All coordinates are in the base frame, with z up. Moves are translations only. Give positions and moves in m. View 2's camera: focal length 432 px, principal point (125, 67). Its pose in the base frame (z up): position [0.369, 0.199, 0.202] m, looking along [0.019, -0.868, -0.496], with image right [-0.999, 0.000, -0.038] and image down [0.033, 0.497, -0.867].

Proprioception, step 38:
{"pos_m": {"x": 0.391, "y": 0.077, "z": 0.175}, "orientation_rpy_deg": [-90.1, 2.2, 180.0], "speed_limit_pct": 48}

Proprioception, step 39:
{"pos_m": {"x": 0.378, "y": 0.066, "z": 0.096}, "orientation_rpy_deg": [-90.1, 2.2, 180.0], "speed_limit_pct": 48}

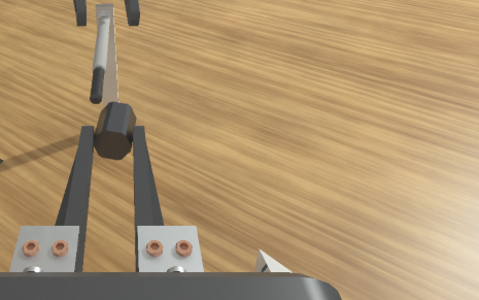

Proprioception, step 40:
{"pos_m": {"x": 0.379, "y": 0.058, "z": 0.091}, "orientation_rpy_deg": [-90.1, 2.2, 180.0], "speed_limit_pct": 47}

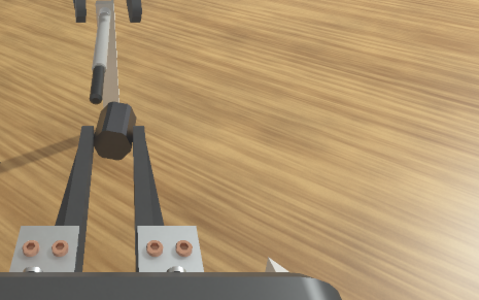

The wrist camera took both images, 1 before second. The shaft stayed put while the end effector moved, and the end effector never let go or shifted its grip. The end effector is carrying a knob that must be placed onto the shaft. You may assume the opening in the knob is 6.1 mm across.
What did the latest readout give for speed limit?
47%
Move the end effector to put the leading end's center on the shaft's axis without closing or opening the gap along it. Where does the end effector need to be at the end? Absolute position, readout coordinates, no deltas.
{"x": 0.389, "y": 0.058, "z": 0.097}
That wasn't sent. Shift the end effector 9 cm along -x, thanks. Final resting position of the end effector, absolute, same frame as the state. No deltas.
{"x": 0.289, "y": 0.058, "z": 0.091}
